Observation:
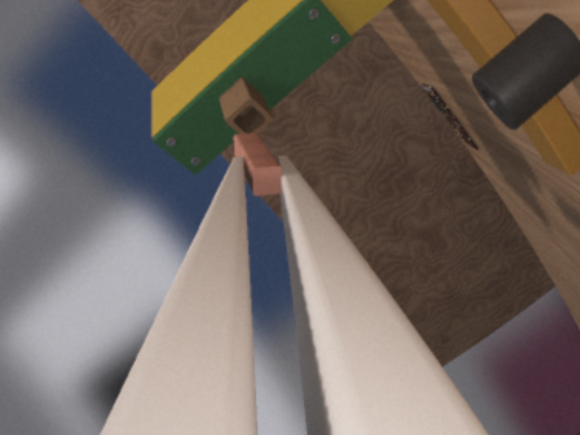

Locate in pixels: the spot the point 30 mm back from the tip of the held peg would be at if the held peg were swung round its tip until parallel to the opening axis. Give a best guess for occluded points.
(262,194)

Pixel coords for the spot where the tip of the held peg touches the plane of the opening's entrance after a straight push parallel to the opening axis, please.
(240,126)

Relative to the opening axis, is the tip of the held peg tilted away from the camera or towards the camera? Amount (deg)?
away, 13°

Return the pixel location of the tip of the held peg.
(246,144)

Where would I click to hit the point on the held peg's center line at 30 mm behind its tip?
(263,173)

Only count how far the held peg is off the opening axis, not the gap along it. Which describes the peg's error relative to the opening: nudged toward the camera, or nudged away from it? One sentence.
It's nudged away from the camera.

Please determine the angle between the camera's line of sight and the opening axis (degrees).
29°

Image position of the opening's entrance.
(249,120)

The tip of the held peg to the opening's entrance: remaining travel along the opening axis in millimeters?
14.0 mm

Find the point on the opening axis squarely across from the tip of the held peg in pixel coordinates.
(256,138)

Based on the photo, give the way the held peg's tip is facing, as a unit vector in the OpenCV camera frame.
[-0.15, -0.38, 0.91]

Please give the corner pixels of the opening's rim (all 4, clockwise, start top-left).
(231,120), (250,103), (267,119), (248,135)

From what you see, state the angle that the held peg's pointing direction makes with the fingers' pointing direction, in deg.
15°

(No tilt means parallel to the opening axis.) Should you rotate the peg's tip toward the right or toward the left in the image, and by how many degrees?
Toward the right, 4°

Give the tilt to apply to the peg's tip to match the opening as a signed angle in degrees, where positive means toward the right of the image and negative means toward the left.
+4°

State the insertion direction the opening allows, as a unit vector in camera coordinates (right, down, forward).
[-0.14, -0.58, 0.80]
